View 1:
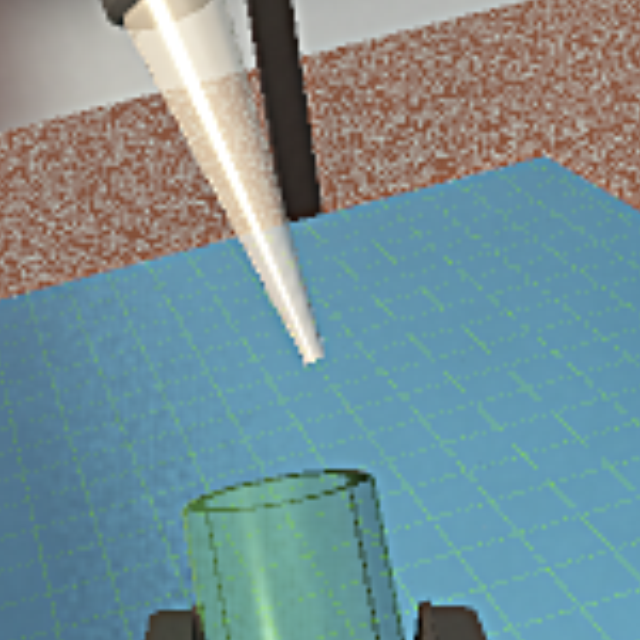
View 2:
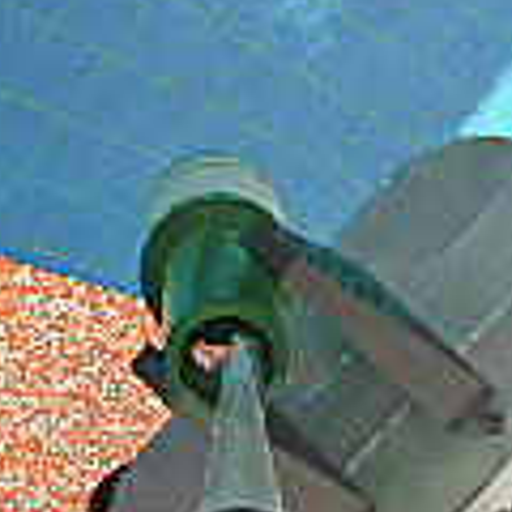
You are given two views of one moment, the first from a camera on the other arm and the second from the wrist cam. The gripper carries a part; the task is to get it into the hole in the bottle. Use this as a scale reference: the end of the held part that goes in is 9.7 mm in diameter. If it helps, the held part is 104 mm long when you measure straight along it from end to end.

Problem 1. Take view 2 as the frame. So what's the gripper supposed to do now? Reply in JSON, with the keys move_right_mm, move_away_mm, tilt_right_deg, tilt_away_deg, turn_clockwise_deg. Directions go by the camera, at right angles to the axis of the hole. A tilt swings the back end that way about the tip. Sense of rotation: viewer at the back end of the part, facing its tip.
{"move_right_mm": -1.8, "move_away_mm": 7.1, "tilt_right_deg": 3, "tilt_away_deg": -15, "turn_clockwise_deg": 0}
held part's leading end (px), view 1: (315, 360)
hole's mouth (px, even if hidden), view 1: (277, 491)
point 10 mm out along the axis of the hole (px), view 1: (258, 383)
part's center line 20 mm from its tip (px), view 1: (235, 159)
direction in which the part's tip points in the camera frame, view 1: [0.37, 0.93, 0.02]
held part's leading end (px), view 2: (238, 342)
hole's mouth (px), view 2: (226, 363)
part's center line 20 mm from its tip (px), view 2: (239, 447)
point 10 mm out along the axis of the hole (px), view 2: (229, 391)
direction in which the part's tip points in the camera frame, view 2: [0.02, -0.69, 0.72]
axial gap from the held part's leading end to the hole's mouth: 12.3 mm
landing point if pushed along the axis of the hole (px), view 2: (234, 310)
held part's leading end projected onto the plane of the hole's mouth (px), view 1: (339, 488)

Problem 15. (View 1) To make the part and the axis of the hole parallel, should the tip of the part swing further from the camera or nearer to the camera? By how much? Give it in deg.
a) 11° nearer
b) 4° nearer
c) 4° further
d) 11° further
a

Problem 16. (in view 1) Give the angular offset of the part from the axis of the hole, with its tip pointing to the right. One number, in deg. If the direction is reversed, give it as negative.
12

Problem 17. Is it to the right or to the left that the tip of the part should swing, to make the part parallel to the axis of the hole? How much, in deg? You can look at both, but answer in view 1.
12° left

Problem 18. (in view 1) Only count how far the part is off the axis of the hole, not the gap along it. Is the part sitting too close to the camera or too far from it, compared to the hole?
Too far

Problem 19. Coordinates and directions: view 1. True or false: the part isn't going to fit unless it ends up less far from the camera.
True

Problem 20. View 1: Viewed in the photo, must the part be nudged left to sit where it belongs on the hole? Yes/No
Yes
